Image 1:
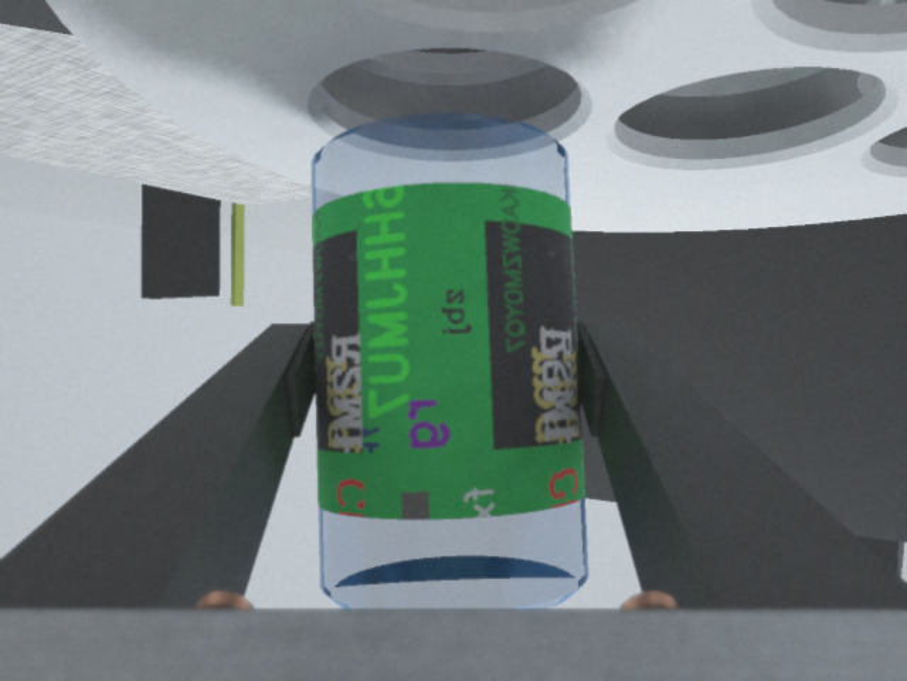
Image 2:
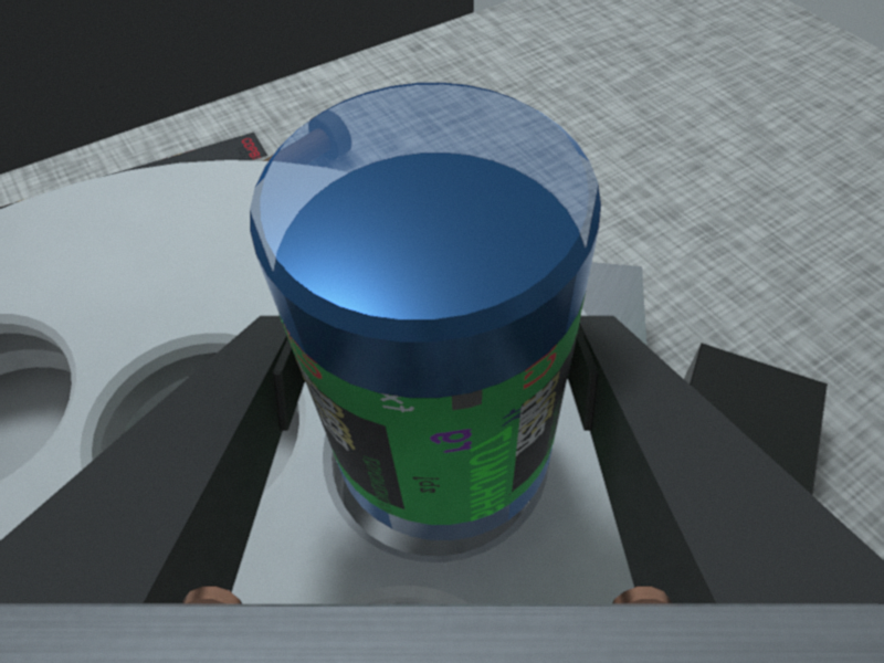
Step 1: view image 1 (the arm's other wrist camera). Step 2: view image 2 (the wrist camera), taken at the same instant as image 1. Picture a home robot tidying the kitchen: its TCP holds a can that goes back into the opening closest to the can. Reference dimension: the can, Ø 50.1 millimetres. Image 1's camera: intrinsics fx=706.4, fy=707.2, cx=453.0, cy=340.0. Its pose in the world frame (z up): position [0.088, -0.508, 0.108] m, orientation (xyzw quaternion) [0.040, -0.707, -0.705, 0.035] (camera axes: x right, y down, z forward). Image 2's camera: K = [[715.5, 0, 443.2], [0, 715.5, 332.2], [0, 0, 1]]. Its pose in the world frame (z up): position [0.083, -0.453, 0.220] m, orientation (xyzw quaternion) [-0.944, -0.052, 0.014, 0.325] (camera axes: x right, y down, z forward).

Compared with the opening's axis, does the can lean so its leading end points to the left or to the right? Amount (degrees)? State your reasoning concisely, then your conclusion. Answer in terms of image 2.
Leading end at (444, 438)
50 mm back along its center line: (434, 316)
If it were straight, that would be at (444, 316)
The difference has a component of 10.1 px to the left
At about 5.62 px/mm, that's 10.1 / 5.62 = 1.8 mm
Its back end leans asin(1.8 / 50) = 2° that way, so its leading end points to the right
Final answer: 2 degrees right
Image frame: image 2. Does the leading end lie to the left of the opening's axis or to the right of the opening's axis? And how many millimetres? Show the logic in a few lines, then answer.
Leading end at (444, 438), opening at (435, 448)
Gap along the axis ≈ 9.4 mm
Pushed straight in, it lands at (444, 454)
Its miss has a component of 8.1 px to the right
Scale that way ≈ 4.04 px/mm
Offset = 8.1 / 4.04 = 2.0 mm
Final answer: 2.0 mm right
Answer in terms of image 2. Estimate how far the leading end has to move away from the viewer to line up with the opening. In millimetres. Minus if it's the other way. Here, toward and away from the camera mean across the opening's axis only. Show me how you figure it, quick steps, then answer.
Image 2: leading end at (444, 438), opening at (435, 448)
Image 1: leading end at (439, 159), opening at (450, 115)
Let g be the gap along the axis, d the offset away from image 2's camera, and s the offset to the right in image 2
s ≈ 2.0 mm
In image 2 it looks 2.4 mm out along the axis: 0.42 g + 0.91 d - 0.01 s = 2.4
In image 1 it looks 8.1 mm out along the axis: 0.93 g + 0.37 d + 0.01 s = 8.1
Solving: g = 9.3 mm, d = -1.7 mm
Final answer: 1.7
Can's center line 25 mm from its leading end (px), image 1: (444, 284)
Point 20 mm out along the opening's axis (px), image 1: (449, 214)
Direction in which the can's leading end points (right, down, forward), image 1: [-0.04, -1.00, 0.07]
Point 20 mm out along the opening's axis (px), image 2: (435, 410)
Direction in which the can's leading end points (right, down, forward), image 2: [0.04, 0.56, 0.83]
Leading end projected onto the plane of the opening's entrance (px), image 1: (439, 112)
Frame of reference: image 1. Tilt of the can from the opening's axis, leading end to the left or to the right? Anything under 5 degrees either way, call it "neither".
neither
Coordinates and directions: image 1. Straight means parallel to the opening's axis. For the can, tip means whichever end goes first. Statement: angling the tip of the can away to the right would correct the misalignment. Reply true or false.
true
